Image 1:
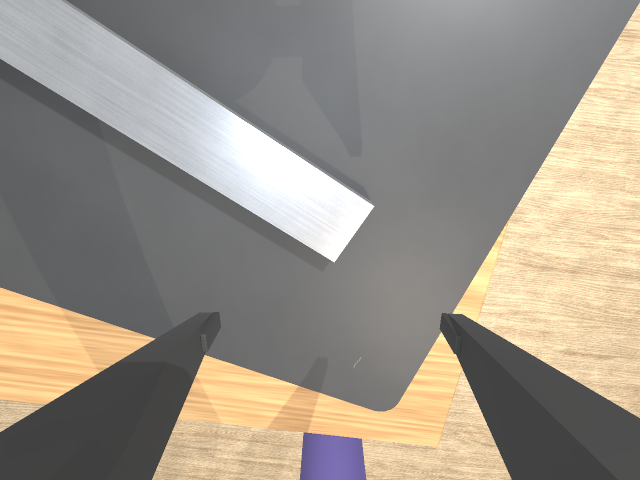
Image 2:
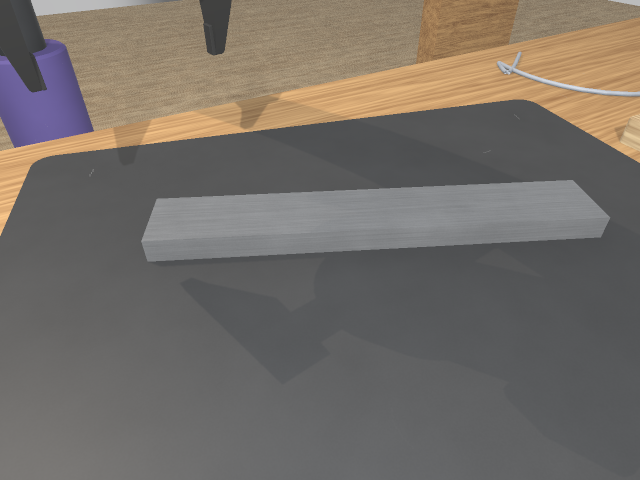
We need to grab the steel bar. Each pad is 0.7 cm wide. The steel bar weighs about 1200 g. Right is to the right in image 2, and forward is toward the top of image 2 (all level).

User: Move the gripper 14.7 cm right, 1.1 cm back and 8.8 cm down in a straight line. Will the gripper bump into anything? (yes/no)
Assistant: yes
